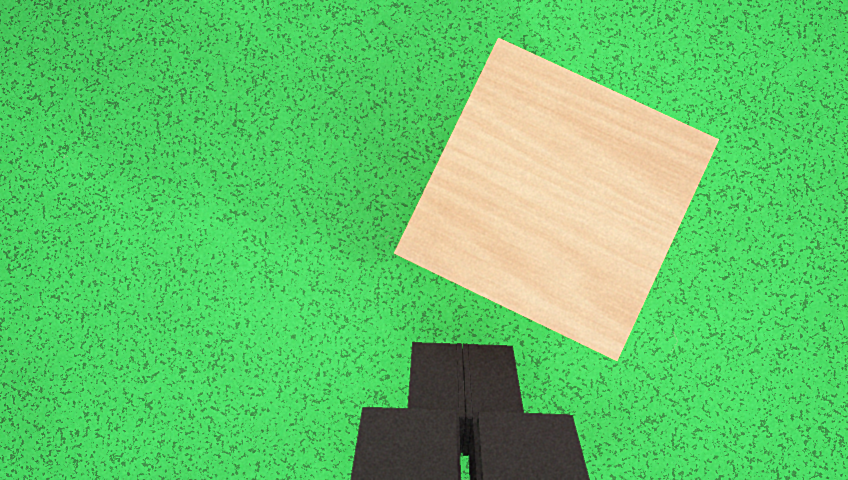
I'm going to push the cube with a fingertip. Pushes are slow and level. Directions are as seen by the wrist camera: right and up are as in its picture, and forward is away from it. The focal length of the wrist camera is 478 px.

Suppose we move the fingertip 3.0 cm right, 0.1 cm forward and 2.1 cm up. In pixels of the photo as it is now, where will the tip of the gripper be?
[558, 294]

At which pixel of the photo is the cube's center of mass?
[531, 210]

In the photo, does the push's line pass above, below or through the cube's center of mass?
Below it

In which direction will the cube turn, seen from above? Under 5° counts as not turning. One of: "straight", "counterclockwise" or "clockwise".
counterclockwise

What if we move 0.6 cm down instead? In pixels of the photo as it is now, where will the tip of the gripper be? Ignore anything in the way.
[460, 380]

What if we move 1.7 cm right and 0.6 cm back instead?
[518, 367]
